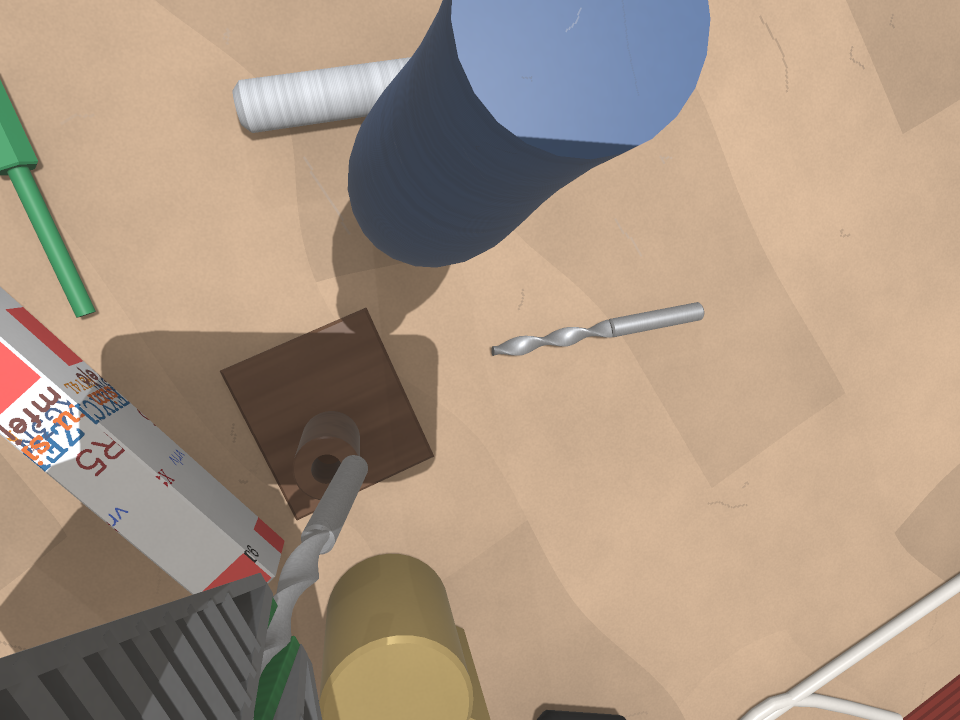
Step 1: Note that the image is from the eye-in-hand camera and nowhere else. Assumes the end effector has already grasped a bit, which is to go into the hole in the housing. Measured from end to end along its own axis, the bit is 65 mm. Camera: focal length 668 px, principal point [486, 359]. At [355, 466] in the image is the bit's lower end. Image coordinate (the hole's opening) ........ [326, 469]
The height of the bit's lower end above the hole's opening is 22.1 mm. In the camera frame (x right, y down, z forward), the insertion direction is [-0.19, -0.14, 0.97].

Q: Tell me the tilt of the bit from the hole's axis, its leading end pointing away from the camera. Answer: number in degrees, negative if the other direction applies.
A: -8.6
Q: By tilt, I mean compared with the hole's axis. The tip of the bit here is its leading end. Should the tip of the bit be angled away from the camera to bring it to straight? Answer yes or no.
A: yes
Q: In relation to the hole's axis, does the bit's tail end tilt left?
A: Yes
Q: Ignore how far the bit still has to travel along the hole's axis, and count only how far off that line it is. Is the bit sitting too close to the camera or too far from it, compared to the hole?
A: Too close
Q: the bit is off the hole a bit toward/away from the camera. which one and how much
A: toward, 7.6 mm
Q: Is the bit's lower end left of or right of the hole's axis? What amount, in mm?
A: 6.0 mm right
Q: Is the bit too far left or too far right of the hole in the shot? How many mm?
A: Right, 6.0 mm
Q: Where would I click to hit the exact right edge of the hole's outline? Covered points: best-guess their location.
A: [342, 469]
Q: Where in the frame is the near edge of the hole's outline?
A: [327, 454]
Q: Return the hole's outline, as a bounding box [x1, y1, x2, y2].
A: [311, 454, 342, 483]
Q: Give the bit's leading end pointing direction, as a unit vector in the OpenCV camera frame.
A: [0.02, -0.26, 0.96]
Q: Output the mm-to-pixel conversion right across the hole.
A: 4.3
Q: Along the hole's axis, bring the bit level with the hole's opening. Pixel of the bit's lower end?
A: [355, 439]
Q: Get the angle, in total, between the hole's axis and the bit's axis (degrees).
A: 14.1
